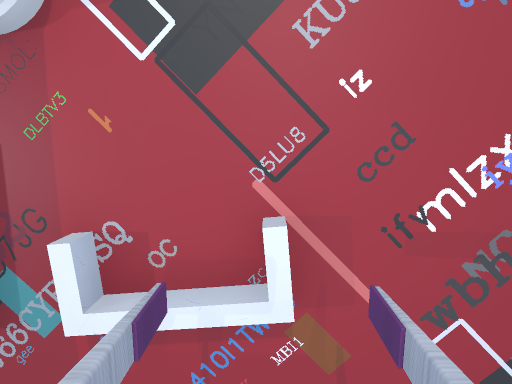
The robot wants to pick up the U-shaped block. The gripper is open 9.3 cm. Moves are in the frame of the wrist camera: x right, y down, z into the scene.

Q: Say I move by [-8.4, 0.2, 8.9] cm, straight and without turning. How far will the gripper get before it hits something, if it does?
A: About 10.4 cm

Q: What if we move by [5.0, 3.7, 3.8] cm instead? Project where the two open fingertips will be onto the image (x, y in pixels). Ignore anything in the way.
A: [270, 338] and [432, 342]

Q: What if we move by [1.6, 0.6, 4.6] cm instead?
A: [214, 281] and [368, 283]

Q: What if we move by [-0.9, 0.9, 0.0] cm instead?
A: [148, 317] and [350, 321]

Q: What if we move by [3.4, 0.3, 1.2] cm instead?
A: [241, 295] and [429, 298]

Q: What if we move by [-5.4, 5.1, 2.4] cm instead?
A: [79, 377] and [250, 381]

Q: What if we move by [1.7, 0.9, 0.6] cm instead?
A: [205, 310] and [400, 314]

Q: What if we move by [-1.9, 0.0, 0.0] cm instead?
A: [125, 296] and [326, 300]

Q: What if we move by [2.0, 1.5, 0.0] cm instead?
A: [209, 328] and [412, 332]
